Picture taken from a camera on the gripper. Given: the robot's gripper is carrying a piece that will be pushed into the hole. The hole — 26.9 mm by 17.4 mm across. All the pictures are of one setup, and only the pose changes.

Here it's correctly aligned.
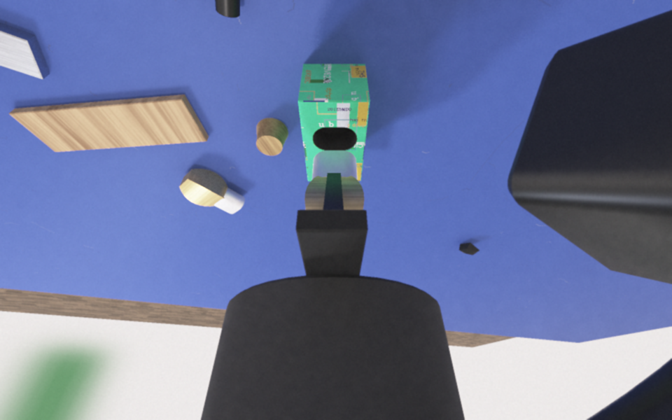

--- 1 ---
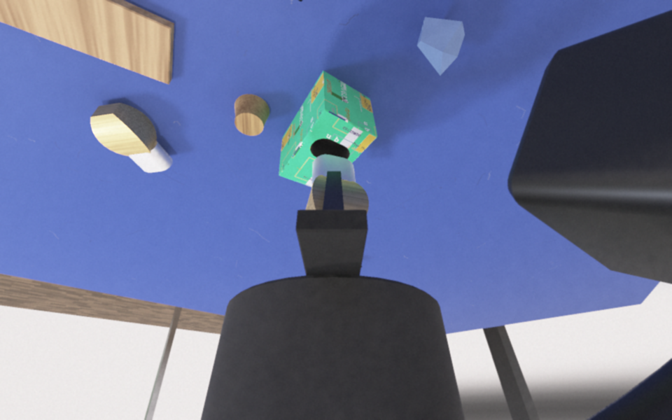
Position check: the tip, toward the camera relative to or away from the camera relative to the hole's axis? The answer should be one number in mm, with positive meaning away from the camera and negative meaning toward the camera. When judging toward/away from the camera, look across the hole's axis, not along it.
-8.8

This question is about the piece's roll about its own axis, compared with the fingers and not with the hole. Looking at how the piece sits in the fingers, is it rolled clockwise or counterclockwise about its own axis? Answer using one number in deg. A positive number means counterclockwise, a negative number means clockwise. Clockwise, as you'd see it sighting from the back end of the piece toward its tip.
-16

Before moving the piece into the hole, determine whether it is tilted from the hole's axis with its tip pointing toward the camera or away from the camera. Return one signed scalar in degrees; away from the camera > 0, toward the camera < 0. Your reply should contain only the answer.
9

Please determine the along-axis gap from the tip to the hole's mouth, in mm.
21.5

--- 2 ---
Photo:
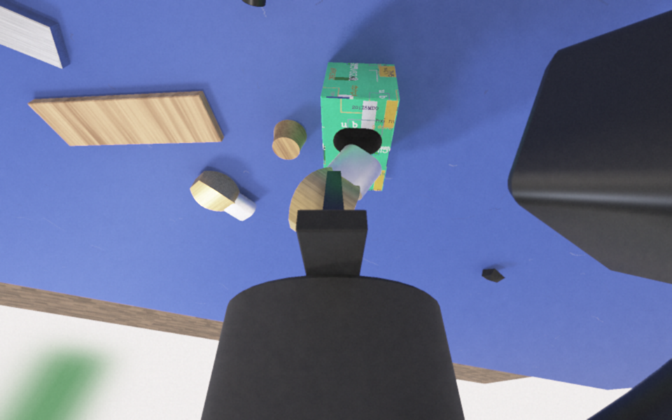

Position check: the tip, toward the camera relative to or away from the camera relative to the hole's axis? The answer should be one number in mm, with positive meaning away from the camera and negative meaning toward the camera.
3.8

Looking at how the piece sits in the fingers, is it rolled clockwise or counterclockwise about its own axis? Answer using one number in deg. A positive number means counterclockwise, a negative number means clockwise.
-12

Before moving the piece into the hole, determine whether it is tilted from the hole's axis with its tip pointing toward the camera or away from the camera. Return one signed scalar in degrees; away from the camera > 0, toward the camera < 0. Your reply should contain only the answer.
-11

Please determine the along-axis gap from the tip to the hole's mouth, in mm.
10.7

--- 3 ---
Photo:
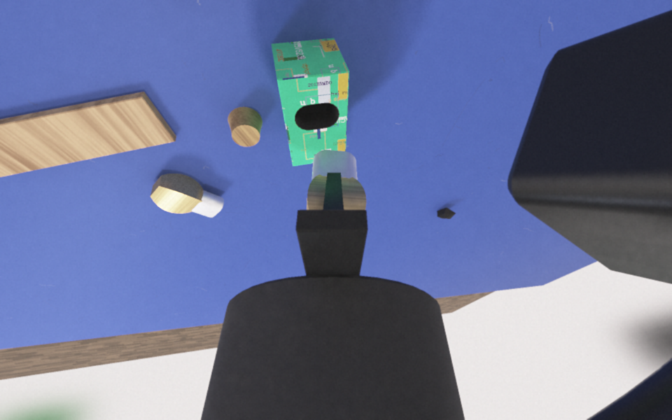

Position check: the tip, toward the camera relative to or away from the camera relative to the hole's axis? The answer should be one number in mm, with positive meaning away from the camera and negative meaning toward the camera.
9.6

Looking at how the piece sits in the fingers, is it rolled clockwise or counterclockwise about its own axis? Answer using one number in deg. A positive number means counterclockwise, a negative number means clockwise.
-7

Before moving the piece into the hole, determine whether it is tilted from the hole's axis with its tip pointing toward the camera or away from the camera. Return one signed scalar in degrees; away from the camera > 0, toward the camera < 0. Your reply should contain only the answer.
3

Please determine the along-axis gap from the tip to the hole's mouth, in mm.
29.7

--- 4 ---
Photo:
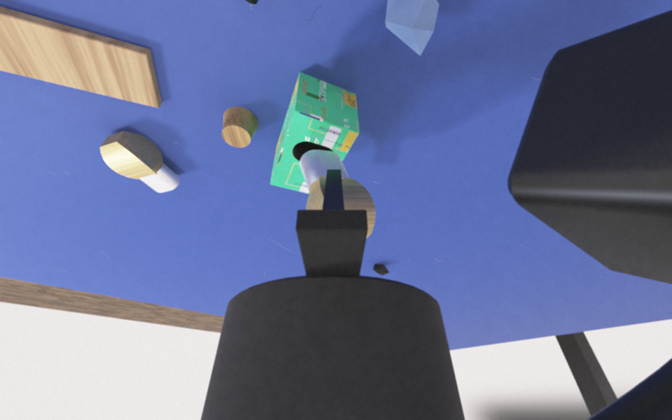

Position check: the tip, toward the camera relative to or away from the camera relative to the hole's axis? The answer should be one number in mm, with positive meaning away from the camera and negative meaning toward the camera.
-10.2

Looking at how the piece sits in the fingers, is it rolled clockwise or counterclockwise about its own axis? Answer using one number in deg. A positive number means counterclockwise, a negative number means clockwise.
-24

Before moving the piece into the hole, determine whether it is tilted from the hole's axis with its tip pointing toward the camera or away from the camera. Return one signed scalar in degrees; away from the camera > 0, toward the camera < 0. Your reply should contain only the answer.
-3

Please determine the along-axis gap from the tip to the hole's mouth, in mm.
14.8
